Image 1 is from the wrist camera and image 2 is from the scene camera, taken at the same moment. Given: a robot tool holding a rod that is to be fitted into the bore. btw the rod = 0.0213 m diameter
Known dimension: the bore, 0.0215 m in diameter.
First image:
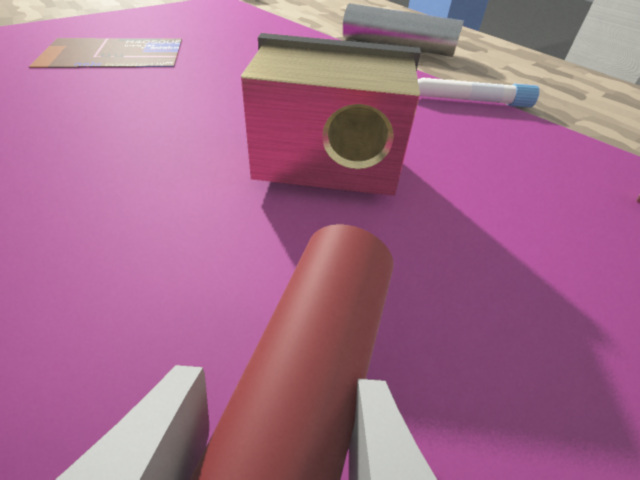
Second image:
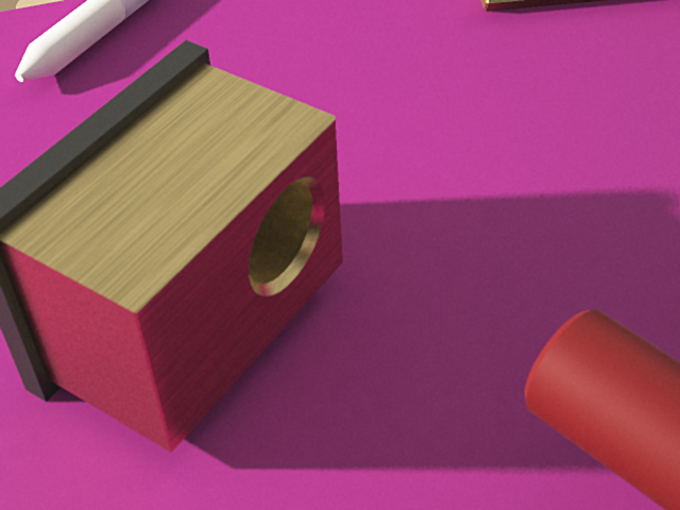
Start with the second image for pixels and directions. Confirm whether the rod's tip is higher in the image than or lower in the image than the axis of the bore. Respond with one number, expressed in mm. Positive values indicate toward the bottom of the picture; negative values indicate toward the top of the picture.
-1.2
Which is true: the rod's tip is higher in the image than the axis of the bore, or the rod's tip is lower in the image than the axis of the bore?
Higher
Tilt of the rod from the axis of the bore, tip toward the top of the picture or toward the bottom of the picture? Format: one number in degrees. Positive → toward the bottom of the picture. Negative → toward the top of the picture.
-9
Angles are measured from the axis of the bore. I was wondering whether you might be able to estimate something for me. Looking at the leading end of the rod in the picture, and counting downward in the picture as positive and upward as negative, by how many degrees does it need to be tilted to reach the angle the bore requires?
+9°
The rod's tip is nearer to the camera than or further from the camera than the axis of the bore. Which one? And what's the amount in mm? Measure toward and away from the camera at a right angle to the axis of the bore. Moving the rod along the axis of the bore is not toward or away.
Further, 0.1 mm
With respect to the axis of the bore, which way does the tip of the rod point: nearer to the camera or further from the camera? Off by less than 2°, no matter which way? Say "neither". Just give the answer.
Further
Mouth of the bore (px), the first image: (357, 138)
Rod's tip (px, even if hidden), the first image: (350, 254)
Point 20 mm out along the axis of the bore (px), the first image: (354, 170)
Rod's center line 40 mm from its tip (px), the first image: (291, 416)
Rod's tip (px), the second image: (559, 356)
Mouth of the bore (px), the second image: (288, 237)
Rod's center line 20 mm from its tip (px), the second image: (656, 423)
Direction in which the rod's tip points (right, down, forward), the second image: [-0.70, -0.50, 0.51]
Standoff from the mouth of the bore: 57.6 mm
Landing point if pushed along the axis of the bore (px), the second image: (291, 231)
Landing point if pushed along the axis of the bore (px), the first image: (360, 137)
